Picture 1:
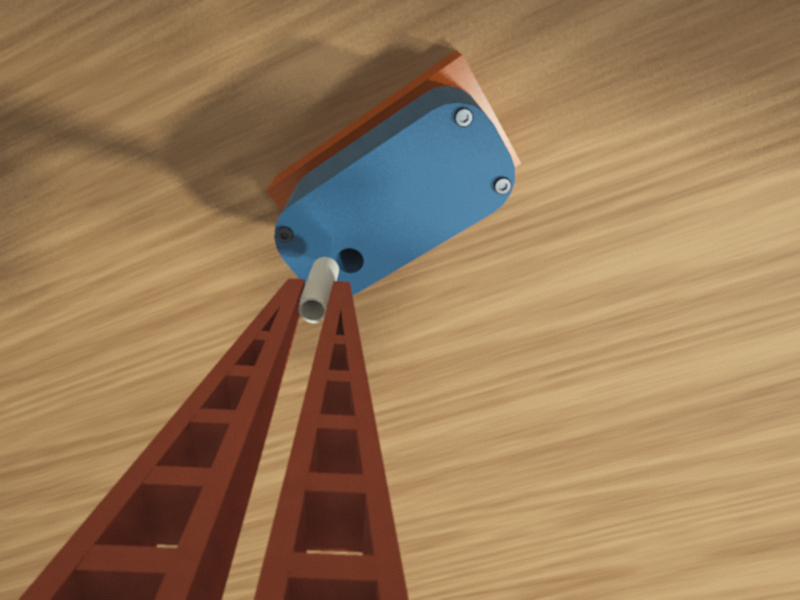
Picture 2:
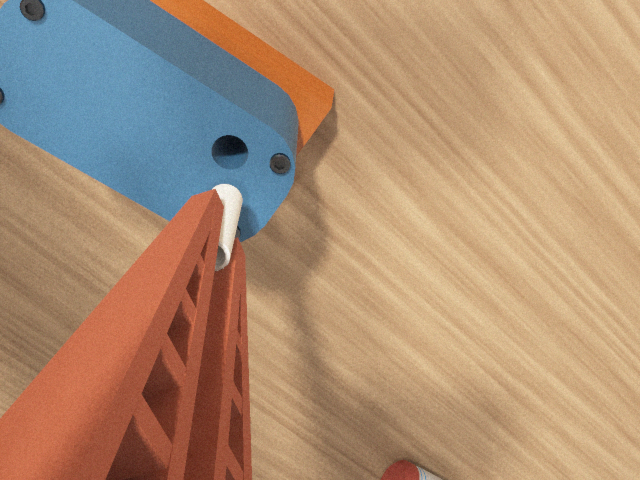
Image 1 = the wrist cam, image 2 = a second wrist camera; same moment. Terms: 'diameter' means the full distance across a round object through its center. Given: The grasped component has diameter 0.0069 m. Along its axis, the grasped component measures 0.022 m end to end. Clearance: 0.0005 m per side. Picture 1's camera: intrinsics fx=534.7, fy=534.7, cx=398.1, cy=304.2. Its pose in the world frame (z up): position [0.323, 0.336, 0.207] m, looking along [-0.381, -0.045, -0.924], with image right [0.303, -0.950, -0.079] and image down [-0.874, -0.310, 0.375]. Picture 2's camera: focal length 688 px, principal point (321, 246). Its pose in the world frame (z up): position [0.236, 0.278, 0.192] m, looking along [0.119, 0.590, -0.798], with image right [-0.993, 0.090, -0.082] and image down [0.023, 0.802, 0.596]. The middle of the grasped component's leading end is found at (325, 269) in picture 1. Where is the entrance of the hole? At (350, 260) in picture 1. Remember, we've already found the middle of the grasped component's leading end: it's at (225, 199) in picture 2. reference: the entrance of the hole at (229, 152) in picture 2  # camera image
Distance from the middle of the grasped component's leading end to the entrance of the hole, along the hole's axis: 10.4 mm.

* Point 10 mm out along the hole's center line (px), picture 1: (347, 276)
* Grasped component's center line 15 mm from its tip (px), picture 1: (317, 295)
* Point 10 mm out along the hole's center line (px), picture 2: (224, 171)
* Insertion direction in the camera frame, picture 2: [-0.01, -0.49, 0.87]
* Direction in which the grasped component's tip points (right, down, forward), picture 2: [0.00, -0.51, 0.86]
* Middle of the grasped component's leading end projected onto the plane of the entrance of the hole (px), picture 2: (231, 178)
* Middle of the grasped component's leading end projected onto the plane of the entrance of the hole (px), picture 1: (329, 252)

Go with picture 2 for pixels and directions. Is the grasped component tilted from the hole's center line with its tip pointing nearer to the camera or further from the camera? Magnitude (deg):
1.3° nearer

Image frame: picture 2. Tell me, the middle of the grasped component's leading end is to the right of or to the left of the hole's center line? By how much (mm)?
1.7 mm right

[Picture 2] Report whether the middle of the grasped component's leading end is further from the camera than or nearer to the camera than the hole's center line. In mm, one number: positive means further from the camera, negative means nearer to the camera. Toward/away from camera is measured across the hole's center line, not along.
5.8

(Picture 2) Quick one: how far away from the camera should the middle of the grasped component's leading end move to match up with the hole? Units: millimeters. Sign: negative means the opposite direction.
-5.8

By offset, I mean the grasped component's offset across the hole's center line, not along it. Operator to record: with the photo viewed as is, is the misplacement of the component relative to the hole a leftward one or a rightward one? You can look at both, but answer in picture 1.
Leftward
